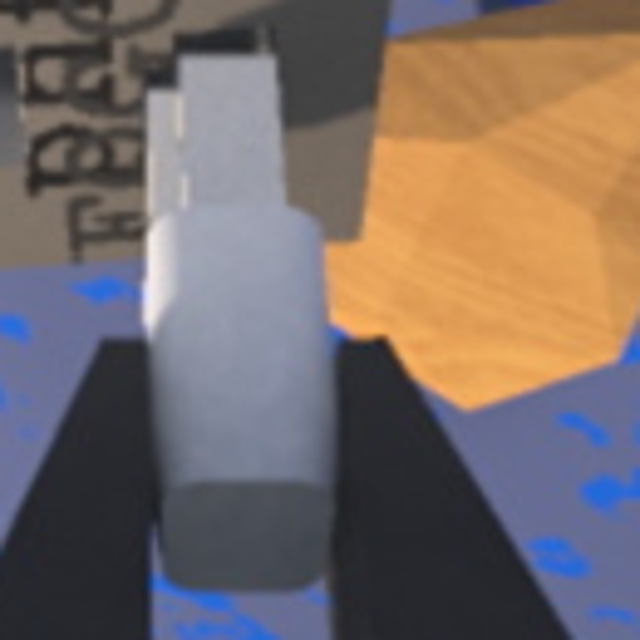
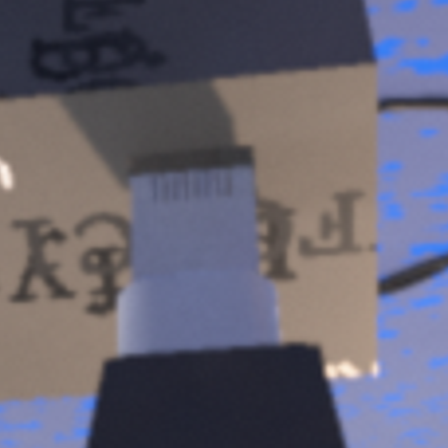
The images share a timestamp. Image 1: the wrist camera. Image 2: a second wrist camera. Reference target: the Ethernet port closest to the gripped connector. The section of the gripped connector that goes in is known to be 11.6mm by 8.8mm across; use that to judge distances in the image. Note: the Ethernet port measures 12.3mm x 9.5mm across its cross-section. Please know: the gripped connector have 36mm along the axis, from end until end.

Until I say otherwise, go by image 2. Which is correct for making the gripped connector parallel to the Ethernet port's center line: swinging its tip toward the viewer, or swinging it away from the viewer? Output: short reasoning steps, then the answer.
If it were straight, the gripped connector would be seen about 40° from end-on
It's seen about 45° from end-on
Its back end leans 45 - 40 = 5° away from the viewer, so its tip points toward the viewer
Answer: Away

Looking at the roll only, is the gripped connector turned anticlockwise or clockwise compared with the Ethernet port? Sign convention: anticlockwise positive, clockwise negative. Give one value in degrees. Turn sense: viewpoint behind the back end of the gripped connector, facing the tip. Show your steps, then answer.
Across its tip, its midline runs from [134, 198] to [253, 188]
Matched to the Ethernet port, that would run from [134, 198] to [253, 188]
So it's rolled about 0°
Answer: 0

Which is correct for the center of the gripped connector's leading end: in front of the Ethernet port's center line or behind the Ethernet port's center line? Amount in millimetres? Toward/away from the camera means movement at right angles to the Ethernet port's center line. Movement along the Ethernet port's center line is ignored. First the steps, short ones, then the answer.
Image 2: tip at [193, 193], Ethernet port at [192, 179]
Image 1: tip at [224, 112], Ethernet port at [221, 92]
Let g be the gap along the axis, d the offset away from image 2's camera, and s the offset to the right in image 2
s ≈ 0.1 mm
In image 2 it looks 1.4 mm out along the axis: 0.64 g + 0.77 d = 1.4
In image 1 it looks 1.5 mm out along the axis: 0.71 g - 0.14 d + 0.69 s = 1.5
Solving: g = 2.0 mm, d = 0.1 mm
Answer: 0.1 mm behind

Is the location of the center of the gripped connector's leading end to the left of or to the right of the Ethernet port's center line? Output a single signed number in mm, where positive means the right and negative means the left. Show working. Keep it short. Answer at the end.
Tip at [193, 193], Ethernet port at [192, 179]
Gap along the axis ≈ 2.1 mm
Pushed straight in, it lands at [193, 180]
Its miss has a component of 0.6 px to the right
Scale that way ≈ 10.23 px/mm
Offset = 0.6 / 10.23 = 0.1 mm
Answer: 0.1
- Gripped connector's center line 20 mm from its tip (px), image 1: [235, 328]
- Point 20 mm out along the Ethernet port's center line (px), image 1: [259, 304]
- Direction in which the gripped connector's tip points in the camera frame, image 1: [0.02, -0.77, 0.64]
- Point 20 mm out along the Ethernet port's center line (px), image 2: [199, 323]
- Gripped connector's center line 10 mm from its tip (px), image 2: [196, 270]
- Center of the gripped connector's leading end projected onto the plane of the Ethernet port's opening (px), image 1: [220, 92]

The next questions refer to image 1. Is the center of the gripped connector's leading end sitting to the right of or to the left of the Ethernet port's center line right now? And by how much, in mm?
0.1 mm left
